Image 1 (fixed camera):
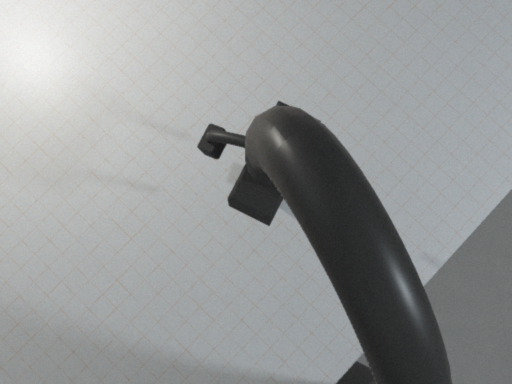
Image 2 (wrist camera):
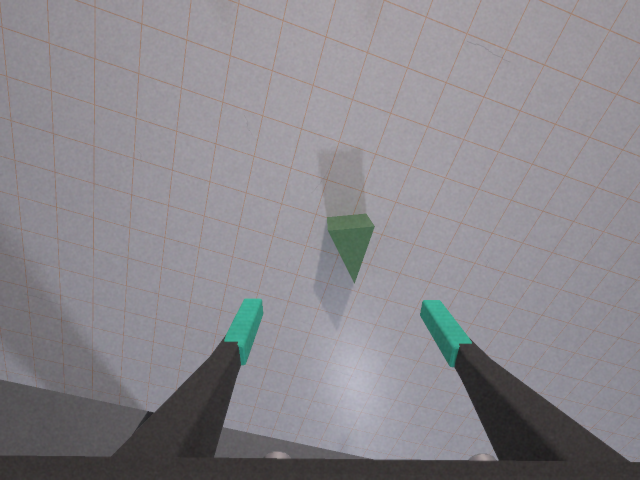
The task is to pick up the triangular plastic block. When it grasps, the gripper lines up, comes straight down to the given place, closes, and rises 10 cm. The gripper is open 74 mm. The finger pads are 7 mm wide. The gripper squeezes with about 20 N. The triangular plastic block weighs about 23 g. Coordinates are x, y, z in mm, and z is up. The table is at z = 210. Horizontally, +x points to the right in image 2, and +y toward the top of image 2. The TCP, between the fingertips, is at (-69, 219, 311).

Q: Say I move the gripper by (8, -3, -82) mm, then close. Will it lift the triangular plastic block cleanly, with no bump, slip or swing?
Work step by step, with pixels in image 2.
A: Open fingertips: (296, 247) and (391, 247)
Their height above the table: 19 mm
Way in: clear.
The fingers overlap it by 17 mm from their tips.
Width at the pads: 18 mm
Once gripped, the pads press on it about 20° from head-on.
Weight: about 23 g
Center of mass: (349, 239), 6 mm horizontally from the middle of where it's gripped
The pads can hold that.
Answer: Yes

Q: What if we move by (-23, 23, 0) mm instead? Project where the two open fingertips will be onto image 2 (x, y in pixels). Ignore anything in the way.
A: (207, 261) and (375, 262)

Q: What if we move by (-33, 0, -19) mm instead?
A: (209, 285) and (346, 286)

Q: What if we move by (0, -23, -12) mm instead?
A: (271, 329) and (406, 330)

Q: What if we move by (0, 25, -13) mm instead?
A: (264, 247) and (417, 248)
